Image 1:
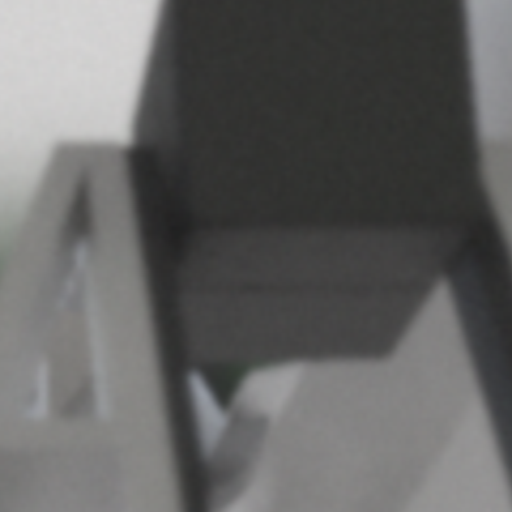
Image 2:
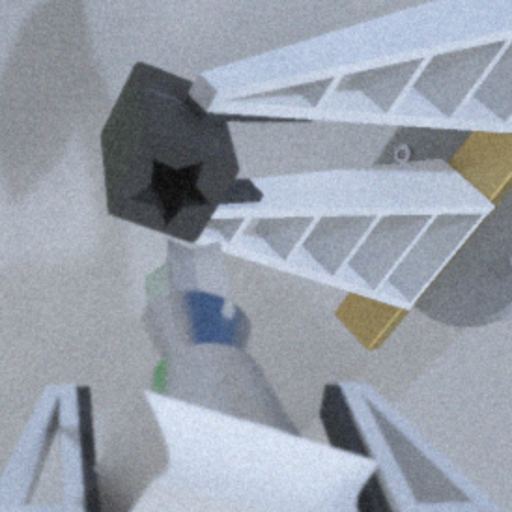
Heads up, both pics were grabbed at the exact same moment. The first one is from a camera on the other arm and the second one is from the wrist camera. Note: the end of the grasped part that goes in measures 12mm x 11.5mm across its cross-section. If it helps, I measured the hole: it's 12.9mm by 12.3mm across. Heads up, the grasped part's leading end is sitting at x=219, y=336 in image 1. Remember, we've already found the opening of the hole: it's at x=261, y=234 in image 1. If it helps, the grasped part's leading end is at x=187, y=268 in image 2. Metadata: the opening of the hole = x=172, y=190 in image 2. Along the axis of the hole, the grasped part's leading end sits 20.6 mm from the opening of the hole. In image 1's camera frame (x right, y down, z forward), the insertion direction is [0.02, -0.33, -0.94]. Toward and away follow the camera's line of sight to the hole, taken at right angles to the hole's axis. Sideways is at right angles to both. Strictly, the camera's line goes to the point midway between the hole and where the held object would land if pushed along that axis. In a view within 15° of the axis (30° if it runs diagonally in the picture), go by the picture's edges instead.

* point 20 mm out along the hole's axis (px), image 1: x=220, y=331
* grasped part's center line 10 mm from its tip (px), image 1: x=202, y=376
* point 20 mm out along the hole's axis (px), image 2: x=186, y=265
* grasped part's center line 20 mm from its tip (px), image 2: x=203, y=359
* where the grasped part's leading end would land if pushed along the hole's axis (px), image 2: x=173, y=190
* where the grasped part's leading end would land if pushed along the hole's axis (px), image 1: x=261, y=236

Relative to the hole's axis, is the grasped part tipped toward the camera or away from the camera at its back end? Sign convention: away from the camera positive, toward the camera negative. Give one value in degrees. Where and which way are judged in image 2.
0
